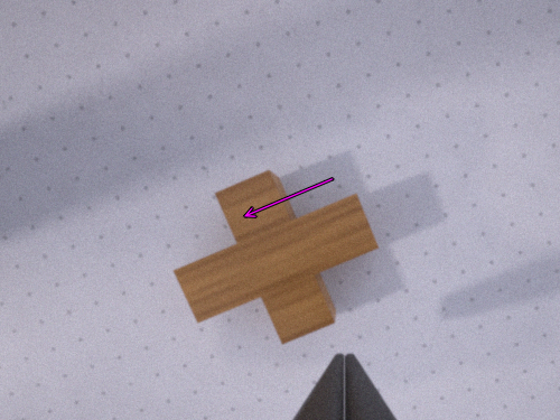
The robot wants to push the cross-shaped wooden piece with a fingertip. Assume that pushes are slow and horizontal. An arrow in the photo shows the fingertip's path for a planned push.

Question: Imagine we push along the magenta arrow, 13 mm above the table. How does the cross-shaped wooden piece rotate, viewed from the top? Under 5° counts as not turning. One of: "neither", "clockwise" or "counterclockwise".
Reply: counterclockwise
